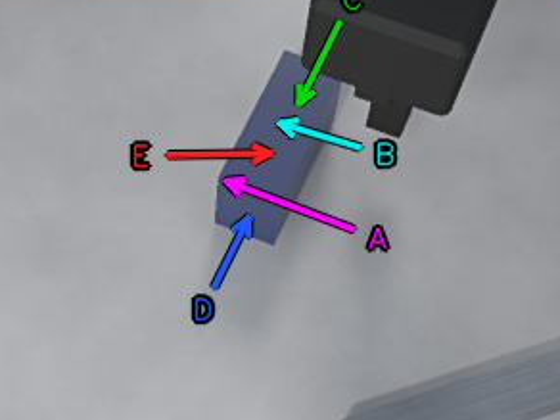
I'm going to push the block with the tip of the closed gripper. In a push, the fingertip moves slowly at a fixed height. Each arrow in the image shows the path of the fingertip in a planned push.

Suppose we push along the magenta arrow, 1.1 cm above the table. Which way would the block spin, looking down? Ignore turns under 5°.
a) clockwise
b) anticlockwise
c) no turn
a
